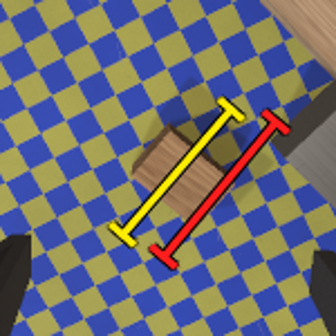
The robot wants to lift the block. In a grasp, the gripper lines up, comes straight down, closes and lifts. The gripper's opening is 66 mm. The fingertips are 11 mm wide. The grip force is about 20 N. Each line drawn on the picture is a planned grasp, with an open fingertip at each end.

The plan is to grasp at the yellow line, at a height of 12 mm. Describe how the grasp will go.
It's held firmly, and lifts cleanly.
